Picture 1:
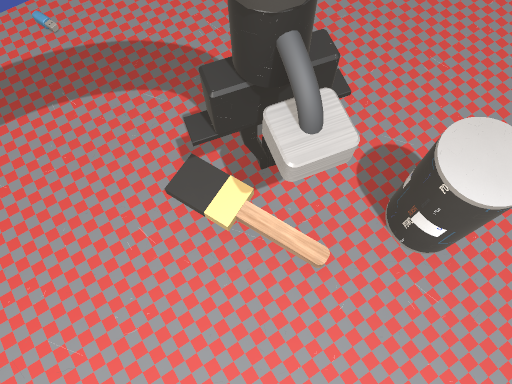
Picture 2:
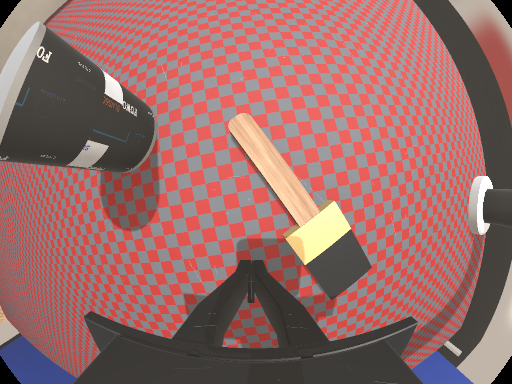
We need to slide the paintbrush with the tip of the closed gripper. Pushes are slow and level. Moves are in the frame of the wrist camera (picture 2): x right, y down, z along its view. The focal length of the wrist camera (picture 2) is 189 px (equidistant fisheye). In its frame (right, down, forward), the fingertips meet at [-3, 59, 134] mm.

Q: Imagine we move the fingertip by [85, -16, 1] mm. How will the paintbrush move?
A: It slides, and turns counterclockwise by about 30° (seen from above).
